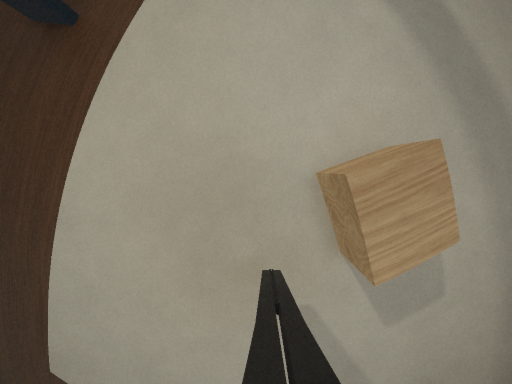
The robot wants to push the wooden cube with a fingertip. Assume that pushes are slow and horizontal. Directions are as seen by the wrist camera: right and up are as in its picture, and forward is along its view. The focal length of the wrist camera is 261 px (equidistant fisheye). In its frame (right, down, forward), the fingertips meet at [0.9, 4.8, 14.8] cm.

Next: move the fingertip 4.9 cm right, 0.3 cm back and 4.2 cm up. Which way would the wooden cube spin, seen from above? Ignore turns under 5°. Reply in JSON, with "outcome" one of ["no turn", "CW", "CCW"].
{"outcome": "CW"}

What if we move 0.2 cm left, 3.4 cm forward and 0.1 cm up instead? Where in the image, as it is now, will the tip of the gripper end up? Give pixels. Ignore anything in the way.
[265, 257]

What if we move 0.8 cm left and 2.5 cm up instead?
[256, 233]
